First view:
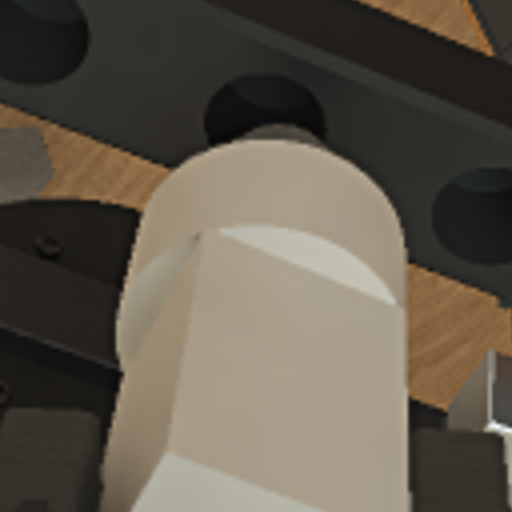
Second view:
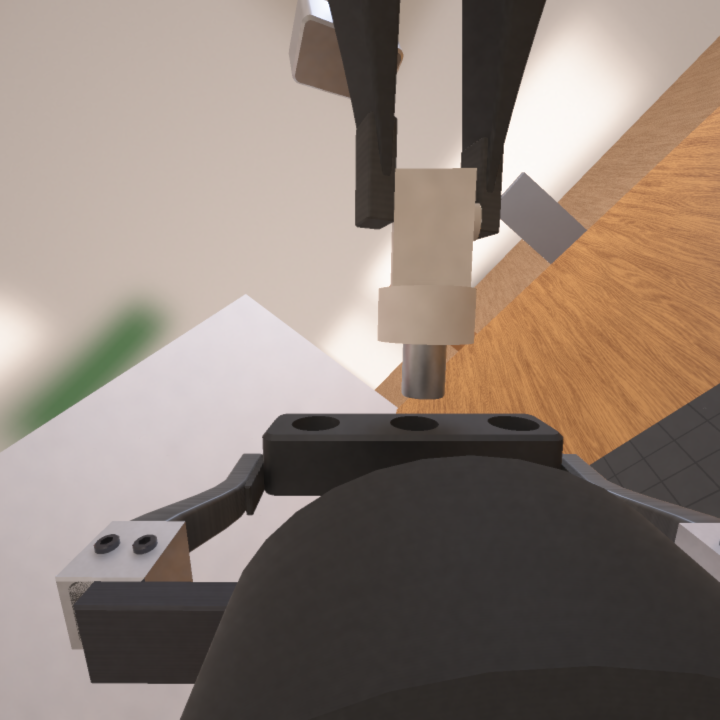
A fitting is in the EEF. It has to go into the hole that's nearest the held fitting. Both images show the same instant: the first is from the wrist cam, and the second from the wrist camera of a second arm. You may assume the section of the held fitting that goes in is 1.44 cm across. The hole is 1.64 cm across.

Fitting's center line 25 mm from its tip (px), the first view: [267, 289]
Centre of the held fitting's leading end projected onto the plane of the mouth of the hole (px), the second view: [422, 422]
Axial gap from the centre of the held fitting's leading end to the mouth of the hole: 9.5 mm

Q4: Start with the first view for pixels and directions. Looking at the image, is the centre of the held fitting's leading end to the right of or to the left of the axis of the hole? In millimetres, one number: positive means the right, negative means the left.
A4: 2.9

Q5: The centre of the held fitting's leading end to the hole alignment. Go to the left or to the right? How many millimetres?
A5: Left, 2.9 mm
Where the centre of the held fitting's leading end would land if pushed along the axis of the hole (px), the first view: [286, 131]
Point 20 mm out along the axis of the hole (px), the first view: [249, 213]
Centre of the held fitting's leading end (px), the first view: [280, 170]
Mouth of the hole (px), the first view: [265, 126]
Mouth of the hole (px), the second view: [414, 422]
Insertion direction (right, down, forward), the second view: [0.00, 0.99, 0.14]

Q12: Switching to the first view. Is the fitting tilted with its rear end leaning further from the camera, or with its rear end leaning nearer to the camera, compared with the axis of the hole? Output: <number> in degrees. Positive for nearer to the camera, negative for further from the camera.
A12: 1
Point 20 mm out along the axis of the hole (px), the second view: [415, 364]
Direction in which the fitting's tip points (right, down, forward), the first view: [0.03, -0.52, 0.85]
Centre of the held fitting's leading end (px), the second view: [422, 395]
